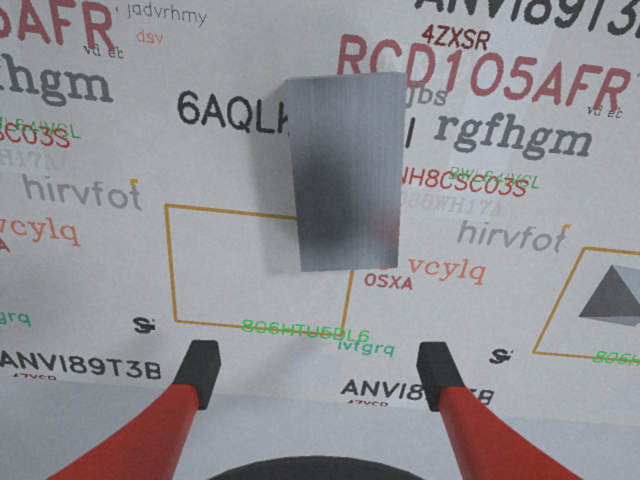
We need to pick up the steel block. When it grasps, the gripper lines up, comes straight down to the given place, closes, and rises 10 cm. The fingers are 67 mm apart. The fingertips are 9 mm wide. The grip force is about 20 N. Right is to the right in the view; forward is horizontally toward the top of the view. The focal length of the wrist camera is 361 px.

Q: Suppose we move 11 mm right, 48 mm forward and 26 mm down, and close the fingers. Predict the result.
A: The fingers miss it, and close on air.

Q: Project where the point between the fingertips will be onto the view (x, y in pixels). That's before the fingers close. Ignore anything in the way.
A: [351, 194]

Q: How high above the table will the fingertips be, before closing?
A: 25 mm

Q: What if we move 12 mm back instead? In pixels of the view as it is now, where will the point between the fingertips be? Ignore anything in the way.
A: [318, 378]

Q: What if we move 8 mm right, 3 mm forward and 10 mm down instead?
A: [341, 326]
